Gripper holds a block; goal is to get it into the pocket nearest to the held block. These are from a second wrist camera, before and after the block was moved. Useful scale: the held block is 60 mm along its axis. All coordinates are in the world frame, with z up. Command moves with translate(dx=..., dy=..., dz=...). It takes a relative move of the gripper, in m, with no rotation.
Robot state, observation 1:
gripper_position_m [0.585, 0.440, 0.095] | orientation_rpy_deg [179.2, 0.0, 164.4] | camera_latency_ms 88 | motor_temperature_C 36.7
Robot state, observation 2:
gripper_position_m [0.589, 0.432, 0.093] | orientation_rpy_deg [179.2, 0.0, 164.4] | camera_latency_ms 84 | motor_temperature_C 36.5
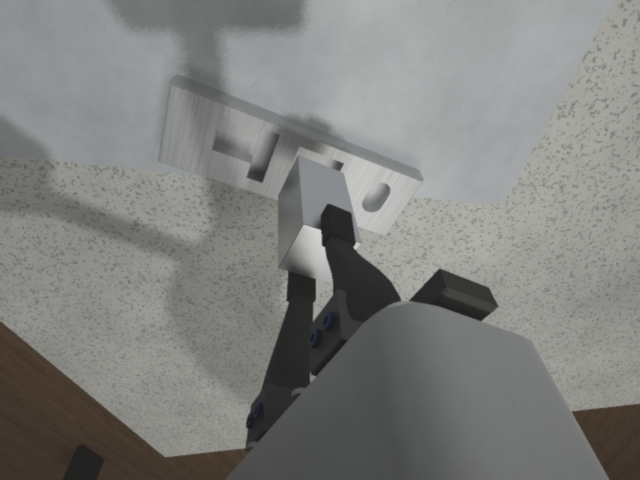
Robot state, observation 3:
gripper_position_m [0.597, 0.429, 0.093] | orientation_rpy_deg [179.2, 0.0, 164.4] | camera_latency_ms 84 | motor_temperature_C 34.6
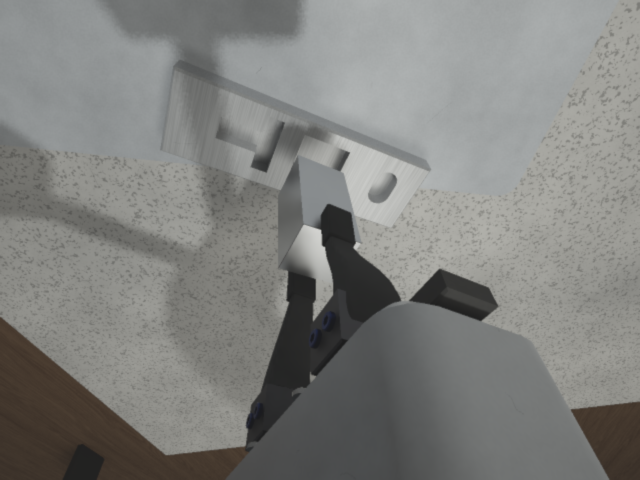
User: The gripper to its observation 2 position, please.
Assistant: translate(dx=-0.008, dy=0.003, dz=0.000)
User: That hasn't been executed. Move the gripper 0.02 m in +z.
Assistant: translate(dx=0.000, dy=0.000, dz=0.020)
